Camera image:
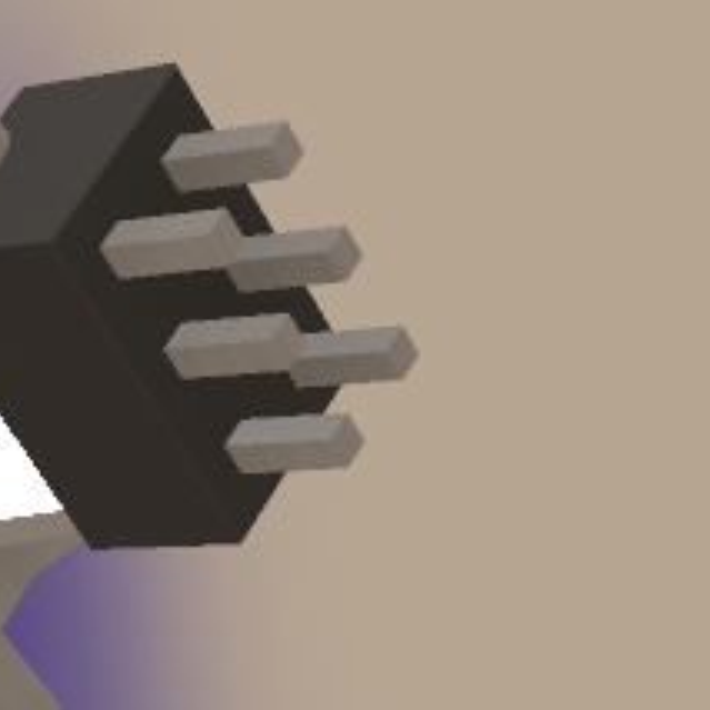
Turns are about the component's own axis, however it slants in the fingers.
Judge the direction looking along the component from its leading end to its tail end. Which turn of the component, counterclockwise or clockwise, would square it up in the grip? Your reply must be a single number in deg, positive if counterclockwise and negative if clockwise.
3
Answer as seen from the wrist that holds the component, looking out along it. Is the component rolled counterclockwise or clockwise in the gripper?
counterclockwise
